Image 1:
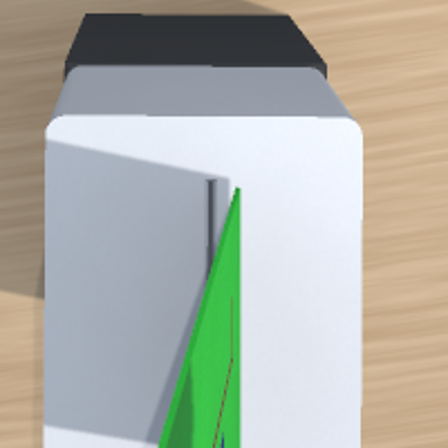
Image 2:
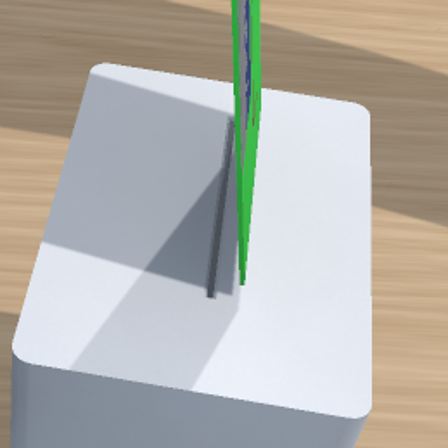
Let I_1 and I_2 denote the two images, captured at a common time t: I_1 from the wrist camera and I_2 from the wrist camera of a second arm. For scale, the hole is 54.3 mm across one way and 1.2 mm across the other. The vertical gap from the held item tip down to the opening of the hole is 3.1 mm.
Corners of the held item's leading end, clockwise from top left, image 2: (256, 112), (260, 112), (245, 281), (240, 281)
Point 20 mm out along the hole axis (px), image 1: (217, 384)
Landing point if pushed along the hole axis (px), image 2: (248, 202)
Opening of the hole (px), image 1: (210, 322)
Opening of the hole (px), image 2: (222, 200)
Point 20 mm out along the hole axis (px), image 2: (241, 114)
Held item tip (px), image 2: (251, 190)
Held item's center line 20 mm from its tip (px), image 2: (249, 101)
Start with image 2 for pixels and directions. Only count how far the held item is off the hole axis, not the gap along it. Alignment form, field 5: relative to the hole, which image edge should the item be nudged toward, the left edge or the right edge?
Left edge
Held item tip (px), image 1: (238, 328)
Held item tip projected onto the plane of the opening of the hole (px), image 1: (236, 319)
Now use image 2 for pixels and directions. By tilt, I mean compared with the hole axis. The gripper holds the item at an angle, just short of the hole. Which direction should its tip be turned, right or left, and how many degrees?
Left, 12 degrees
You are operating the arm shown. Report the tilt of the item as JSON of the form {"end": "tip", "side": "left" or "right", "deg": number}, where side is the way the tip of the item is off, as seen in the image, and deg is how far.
{"end": "tip", "side": "right", "deg": 12}
